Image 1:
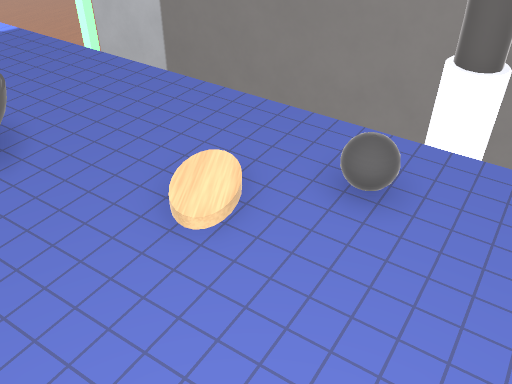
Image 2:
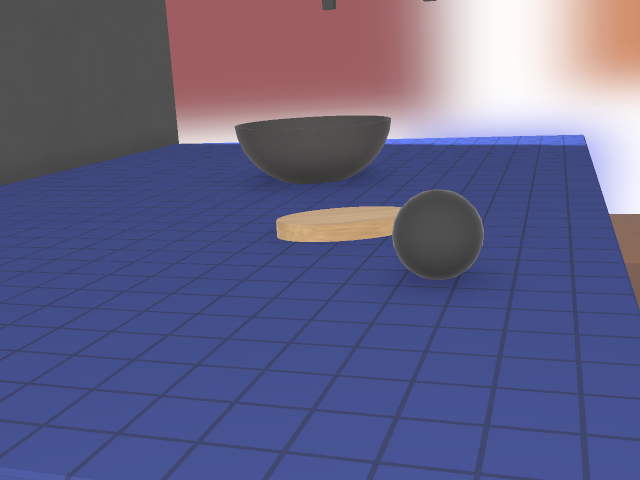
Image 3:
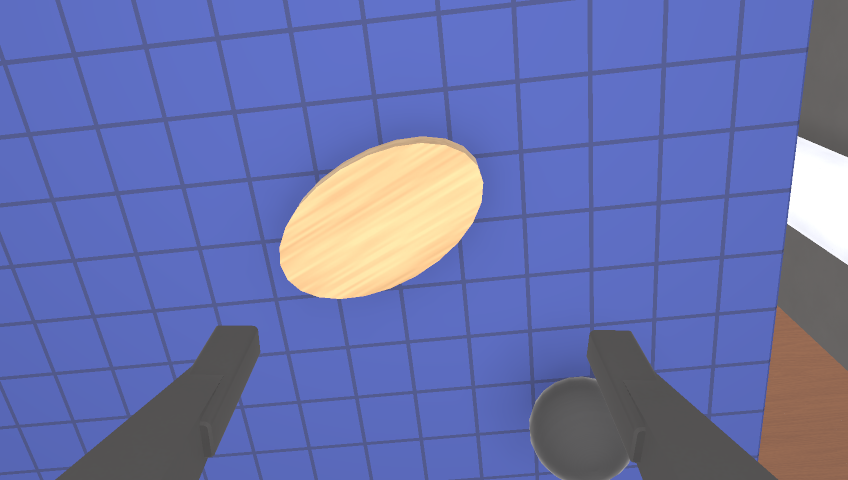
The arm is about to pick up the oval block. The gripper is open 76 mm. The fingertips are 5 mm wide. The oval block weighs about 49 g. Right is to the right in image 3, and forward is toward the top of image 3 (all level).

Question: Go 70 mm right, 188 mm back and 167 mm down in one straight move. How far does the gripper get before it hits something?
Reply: About 196 mm
